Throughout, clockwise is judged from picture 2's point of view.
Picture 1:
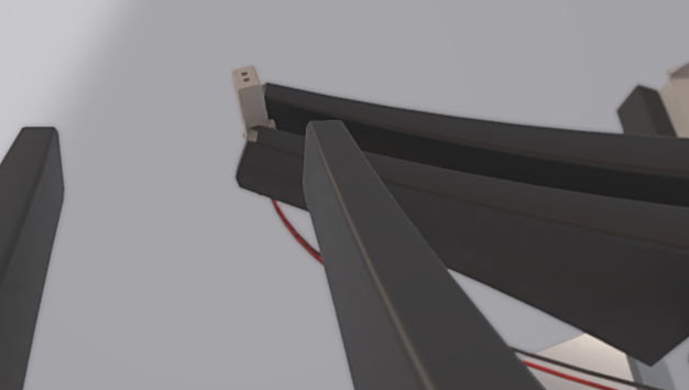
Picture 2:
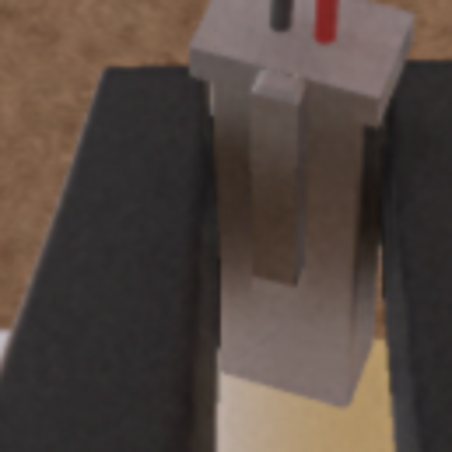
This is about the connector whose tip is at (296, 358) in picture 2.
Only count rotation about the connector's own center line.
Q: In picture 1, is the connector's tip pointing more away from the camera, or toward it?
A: toward
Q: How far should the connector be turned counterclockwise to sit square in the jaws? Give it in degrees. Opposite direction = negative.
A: 20
